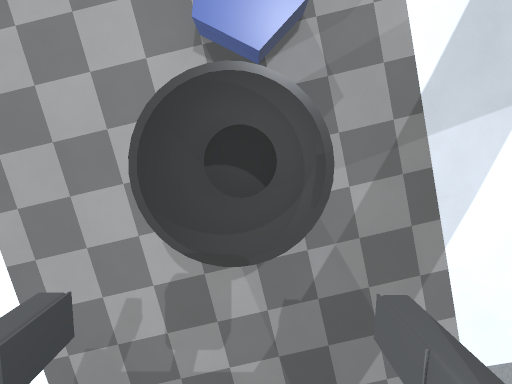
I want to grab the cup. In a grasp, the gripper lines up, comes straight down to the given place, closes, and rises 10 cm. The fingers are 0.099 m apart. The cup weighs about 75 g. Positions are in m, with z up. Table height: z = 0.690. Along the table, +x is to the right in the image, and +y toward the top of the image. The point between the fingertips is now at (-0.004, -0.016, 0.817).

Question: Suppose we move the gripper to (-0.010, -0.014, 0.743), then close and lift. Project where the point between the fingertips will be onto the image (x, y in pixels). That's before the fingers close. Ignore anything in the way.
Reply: (225, 241)

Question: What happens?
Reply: It slips out as the fingers close.
